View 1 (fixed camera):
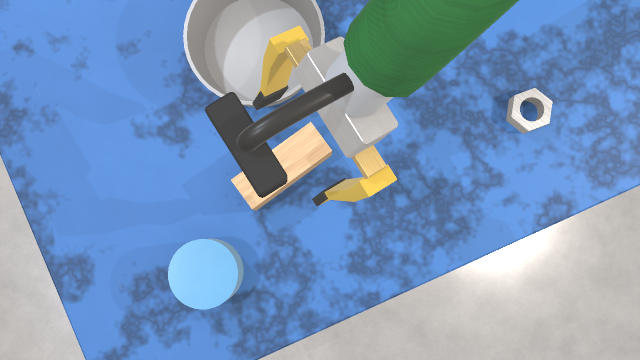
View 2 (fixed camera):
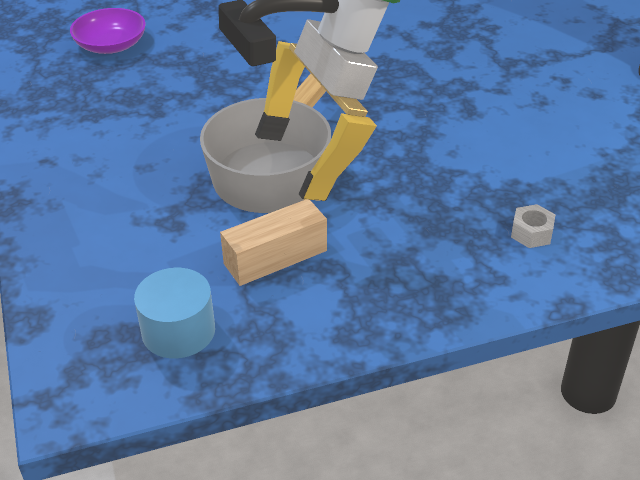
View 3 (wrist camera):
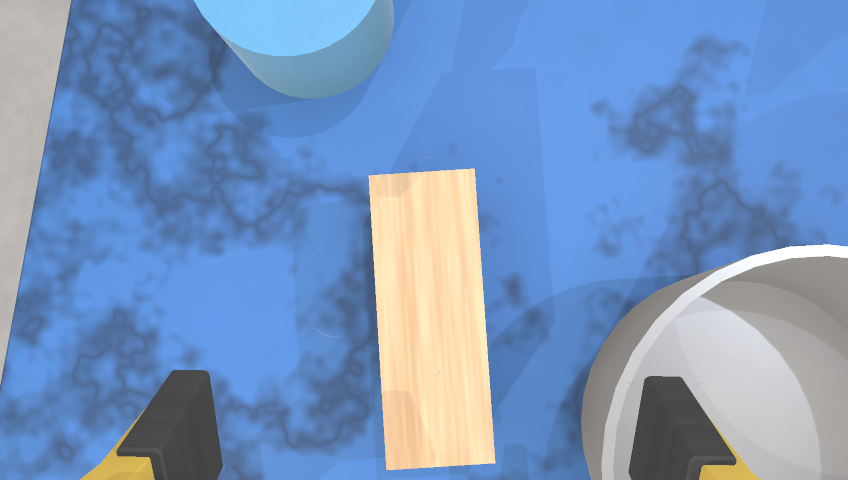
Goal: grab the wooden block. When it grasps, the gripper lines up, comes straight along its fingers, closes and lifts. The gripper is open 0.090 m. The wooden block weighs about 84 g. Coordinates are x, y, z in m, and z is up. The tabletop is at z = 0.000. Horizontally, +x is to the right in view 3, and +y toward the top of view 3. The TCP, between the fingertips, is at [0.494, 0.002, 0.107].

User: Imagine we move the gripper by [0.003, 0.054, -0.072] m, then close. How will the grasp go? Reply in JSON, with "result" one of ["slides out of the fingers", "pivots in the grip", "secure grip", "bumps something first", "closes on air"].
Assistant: {"result": "secure grip"}

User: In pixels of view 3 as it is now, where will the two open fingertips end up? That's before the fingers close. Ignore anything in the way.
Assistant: [302, 207] and [567, 210]

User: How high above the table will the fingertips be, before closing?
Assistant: 0.035 m

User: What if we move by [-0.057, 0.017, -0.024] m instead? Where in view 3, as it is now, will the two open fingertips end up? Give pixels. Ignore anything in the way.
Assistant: [30, 330] and [378, 335]

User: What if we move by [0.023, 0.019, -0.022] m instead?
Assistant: [341, 324] and [695, 329]

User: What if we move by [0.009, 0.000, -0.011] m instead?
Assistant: [272, 409] and [659, 414]

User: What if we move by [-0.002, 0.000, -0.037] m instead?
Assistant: [257, 388] and [583, 392]
